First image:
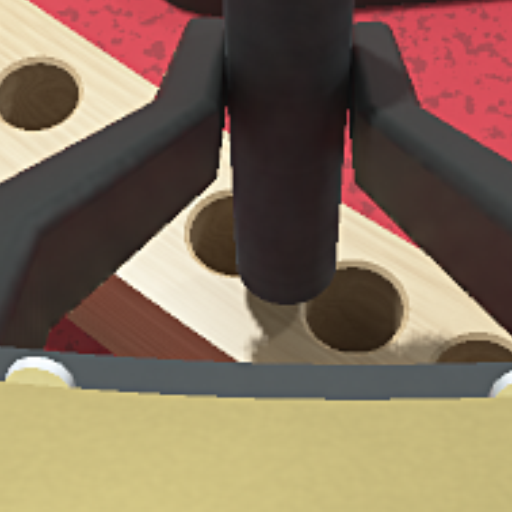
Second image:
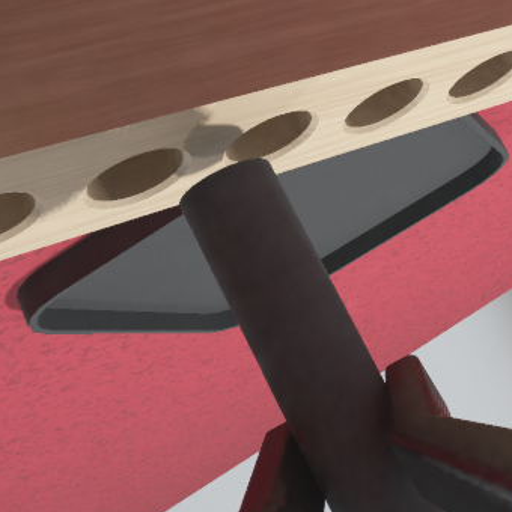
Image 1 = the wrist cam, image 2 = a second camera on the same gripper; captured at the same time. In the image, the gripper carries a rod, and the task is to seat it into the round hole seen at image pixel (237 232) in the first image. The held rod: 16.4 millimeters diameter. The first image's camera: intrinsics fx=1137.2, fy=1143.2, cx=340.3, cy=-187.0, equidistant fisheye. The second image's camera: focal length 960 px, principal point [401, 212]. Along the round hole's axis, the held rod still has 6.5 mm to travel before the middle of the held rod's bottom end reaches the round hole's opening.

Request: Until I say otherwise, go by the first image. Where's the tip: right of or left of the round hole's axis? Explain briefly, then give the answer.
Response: Tip at [286, 262], round hole at [237, 232]
Gap along the axis ≈ 6.5 mm
Pushed straight in, it lands at [286, 281]
Its miss has a component of 48.0 px right
Scale that way ≈ 5.86 px/mm
Offset = 48.0 / 5.86 = 8.2 mm
So: right

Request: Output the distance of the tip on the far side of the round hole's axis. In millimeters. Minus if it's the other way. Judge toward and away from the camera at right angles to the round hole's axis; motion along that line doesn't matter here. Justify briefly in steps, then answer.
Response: The first image: tip at [286, 262], round hole at [237, 232]
The second image: tip at [225, 184], round hole at [271, 140]
Let g be the gap along the axis, d the offset away from the first image's camera, and s the offset to the right in the first image
s ≈ 8.2 mm
In the first image it looks -5.4 mm out along the axis: 0.51 g + 0.86 d - 0.03 s = -5.4
In the second image it looks 3.1 mm out along the axis: 0.93 g + 0.36 d + 0.08 s = 3.1
Solving: g = 6.4 mm, d = -9.8 mm
So: -9.8

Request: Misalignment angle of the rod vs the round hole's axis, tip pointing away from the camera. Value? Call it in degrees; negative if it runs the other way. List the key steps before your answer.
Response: Tip at [286, 262]
50 mm back along its center line: [288, 62]
If it were straight, that would be at [289, 74]
The difference has a component of 12.2 px farther from the camera
At about 5.92 px/mm, that's 12.2 / 5.92 = 2.1 mm
Its tail end leans asin(2.1 / 50) = 2° that way, so its tip points closer to the camera
So: -2

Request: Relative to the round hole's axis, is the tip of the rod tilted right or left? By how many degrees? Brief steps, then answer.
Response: Tip at [286, 262]
50 mm back along its center line: [288, 62]
If it were straight, that would be at [289, 74]
The difference has a component of 1.3 px left
At about 7.64 px/mm, that's 1.3 / 7.64 = 0.2 mm
Its tail end leans asin(0.2 / 50) = 0° that way
So: 0°

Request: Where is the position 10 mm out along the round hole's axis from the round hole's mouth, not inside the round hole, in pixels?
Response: [235, 201]

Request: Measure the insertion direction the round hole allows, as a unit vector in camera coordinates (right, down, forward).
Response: [-0.05, 0.79, 0.62]

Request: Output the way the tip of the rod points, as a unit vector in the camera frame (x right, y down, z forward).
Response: [-0.04, 0.81, 0.58]

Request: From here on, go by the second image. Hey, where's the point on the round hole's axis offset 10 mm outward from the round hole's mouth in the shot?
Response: [296, 188]

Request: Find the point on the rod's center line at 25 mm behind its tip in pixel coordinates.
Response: [293, 317]

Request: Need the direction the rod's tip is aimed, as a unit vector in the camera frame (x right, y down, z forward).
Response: [-0.47, -0.86, 0.21]

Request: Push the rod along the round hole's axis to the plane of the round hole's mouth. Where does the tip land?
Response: [209, 151]

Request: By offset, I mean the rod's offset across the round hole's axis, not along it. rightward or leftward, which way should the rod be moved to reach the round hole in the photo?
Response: rightward

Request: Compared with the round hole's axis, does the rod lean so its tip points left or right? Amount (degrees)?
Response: 1° left
